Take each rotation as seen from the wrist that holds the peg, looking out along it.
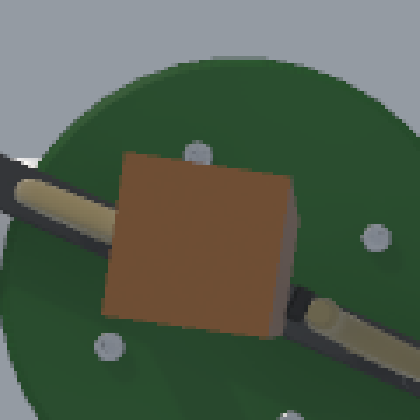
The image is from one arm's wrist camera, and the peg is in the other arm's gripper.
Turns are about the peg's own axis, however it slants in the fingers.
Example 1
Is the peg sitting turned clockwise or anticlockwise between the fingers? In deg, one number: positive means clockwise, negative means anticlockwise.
16

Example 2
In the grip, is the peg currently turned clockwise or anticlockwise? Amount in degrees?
16° clockwise
